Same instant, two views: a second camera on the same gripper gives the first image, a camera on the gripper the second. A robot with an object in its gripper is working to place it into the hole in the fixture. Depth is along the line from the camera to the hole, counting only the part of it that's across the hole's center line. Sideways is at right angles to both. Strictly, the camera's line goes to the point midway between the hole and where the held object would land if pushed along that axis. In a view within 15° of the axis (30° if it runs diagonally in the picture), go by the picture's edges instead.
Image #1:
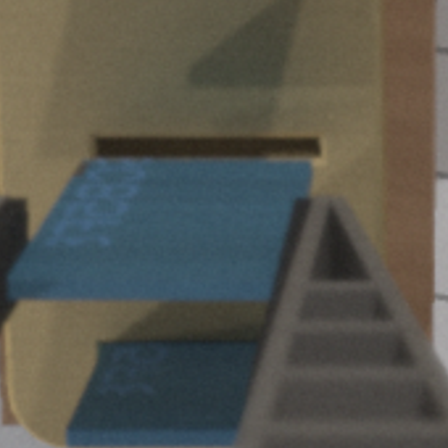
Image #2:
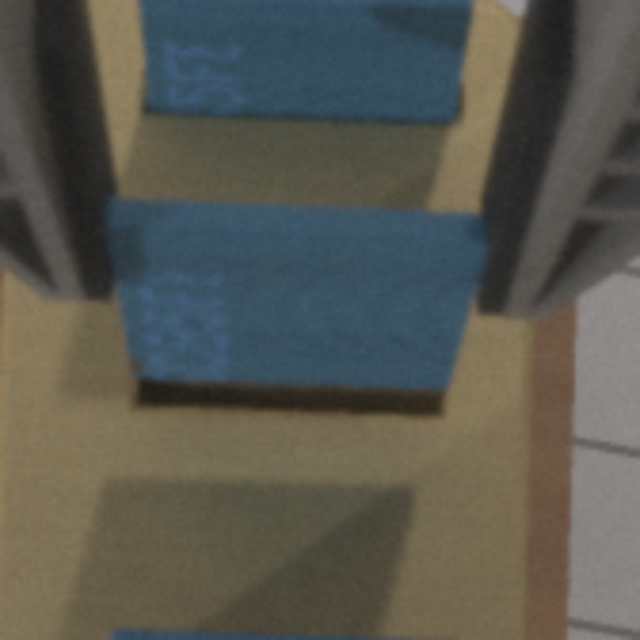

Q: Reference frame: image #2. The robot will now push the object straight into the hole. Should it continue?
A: Yes. It's lined up and straight, so guide it straight in.
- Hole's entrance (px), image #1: (207, 149)
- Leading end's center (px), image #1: (198, 168)
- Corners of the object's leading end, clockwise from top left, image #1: (82, 158), (312, 158), (313, 177), (83, 178)
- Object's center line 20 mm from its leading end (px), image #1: (168, 238)
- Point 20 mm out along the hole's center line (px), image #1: (179, 214)
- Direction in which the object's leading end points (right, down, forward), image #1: [0.00, -0.17, 0.99]
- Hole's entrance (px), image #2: (291, 394)
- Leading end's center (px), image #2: (290, 370)
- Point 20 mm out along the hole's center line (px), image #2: (294, 312)
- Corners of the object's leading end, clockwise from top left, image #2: (132, 350), (449, 363), (448, 390), (131, 377)
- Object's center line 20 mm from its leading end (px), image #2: (295, 283)
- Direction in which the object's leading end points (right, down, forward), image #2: [-0.01, 0.06, 1.00]
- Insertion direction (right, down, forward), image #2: [-0.01, 0.06, 1.00]
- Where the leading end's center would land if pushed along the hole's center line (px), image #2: (290, 394)
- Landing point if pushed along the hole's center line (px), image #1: (206, 149)
